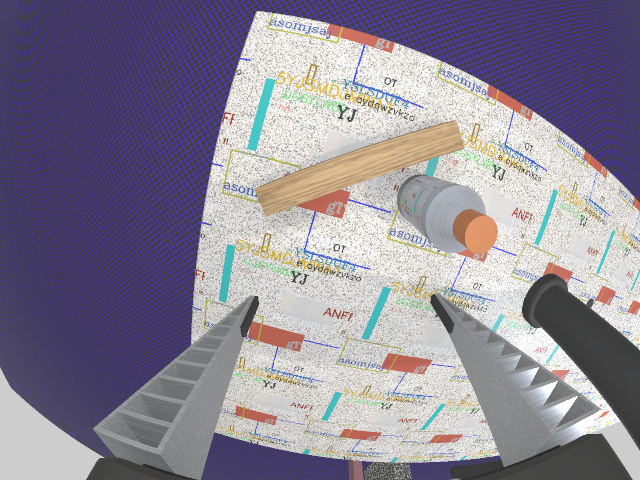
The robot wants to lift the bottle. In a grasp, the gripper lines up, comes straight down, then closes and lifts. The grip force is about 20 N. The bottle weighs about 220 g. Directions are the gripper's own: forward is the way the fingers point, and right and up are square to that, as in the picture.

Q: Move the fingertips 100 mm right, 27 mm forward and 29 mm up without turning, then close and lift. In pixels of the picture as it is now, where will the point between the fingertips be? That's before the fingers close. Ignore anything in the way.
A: [490, 235]

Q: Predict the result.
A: The fingers miss it, and close on air.
